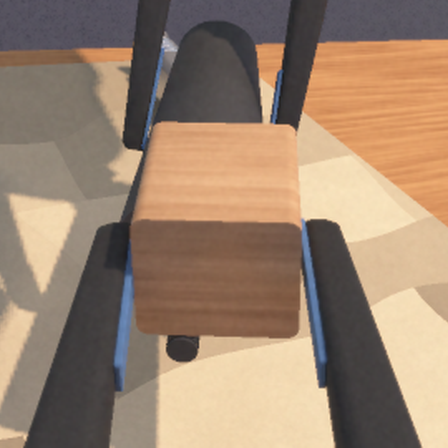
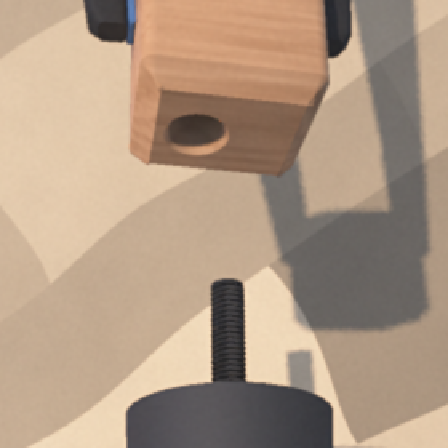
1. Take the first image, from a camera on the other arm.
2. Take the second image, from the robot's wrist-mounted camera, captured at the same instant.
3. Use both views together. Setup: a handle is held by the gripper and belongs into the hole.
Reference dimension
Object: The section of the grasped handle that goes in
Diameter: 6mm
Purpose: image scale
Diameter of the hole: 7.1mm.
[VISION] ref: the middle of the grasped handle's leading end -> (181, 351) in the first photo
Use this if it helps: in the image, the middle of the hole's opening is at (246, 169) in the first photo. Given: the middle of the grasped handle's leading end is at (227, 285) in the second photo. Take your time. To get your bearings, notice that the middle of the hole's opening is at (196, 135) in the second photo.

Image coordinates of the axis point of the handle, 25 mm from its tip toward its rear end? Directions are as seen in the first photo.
(193, 254)
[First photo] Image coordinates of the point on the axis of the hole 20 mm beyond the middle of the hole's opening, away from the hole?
(248, 103)
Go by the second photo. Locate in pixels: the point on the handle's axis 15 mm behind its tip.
(228, 368)
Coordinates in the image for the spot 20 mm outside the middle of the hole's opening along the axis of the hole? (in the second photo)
(197, 282)
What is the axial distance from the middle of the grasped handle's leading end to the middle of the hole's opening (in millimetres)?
0.2
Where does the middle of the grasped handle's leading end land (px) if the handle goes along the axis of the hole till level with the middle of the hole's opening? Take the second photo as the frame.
(227, 284)
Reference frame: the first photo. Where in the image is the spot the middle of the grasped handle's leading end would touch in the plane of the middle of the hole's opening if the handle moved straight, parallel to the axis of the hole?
(181, 352)
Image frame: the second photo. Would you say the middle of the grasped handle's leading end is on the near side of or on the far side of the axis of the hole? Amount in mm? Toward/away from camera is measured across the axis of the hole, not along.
40.6 mm to the far side
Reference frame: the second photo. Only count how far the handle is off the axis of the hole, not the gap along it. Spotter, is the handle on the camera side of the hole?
No
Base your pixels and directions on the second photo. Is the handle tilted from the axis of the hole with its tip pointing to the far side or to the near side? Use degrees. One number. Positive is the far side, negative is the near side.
0.2
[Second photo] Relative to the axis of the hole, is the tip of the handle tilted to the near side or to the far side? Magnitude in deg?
0.2° to the far side
